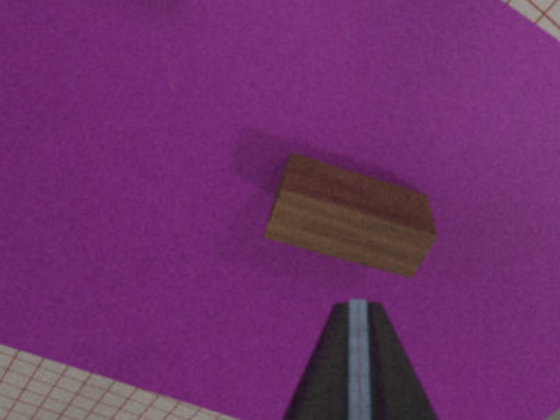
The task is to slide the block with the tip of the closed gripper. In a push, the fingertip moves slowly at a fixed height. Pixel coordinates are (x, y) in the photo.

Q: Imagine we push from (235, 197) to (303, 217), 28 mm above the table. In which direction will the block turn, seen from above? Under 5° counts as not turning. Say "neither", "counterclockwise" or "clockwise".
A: neither
